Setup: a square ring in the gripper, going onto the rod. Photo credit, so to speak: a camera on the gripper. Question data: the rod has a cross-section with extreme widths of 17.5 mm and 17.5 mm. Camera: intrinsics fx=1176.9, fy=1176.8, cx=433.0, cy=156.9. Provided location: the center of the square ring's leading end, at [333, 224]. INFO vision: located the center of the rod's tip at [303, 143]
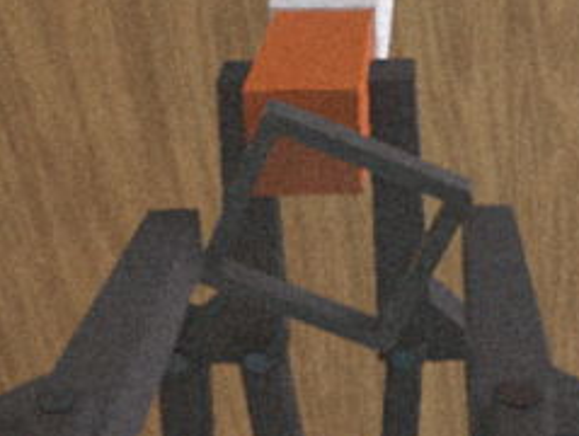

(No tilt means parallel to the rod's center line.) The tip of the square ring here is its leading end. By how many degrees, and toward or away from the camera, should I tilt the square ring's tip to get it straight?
6 degrees, away from the camera.

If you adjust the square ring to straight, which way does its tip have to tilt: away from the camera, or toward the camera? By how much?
Away from the camera, 6 degrees

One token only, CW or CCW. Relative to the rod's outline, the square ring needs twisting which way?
CCW

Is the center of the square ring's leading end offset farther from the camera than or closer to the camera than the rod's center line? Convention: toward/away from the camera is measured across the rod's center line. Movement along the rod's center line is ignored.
Farther

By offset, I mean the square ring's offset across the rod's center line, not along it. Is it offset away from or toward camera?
Away

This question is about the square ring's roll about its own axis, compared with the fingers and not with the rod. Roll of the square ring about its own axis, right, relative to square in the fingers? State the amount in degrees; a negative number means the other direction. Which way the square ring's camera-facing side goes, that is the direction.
25

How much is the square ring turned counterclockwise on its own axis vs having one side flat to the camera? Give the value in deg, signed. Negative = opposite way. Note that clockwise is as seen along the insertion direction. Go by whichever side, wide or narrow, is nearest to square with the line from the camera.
-11

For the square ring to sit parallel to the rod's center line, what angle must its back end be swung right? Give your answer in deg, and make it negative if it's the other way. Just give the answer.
2

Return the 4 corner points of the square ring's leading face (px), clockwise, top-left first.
[270, 95], [476, 180], [390, 339], [198, 265]

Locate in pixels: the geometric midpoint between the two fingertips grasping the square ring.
[331, 235]

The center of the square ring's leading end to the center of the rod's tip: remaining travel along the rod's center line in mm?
2.1 mm

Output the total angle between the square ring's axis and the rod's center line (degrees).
7°
